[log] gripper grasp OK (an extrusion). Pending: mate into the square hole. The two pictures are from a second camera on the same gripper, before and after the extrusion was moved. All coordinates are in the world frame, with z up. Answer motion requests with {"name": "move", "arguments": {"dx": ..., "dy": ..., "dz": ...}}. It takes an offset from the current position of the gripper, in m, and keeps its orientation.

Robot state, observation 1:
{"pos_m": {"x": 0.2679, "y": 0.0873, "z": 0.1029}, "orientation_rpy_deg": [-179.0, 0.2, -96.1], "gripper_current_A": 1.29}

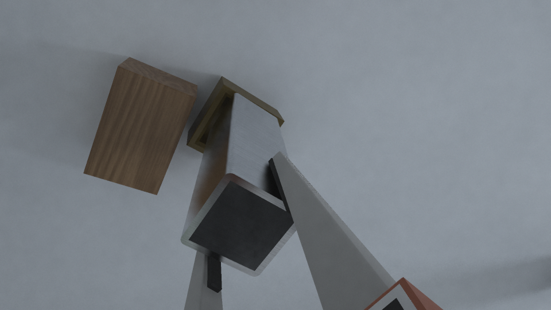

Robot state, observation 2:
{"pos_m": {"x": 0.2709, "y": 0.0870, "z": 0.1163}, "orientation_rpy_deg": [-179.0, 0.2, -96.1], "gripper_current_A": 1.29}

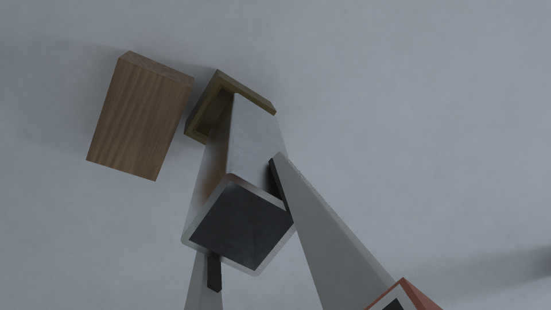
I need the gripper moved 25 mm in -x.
{"name": "move", "arguments": {"dx": -0.0250, "dy": 0.0000, "dz": 0.0000}}
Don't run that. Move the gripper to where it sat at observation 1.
{"name": "move", "arguments": {"dx": -0.0030, "dy": 0.0003, "dz": -0.0134}}
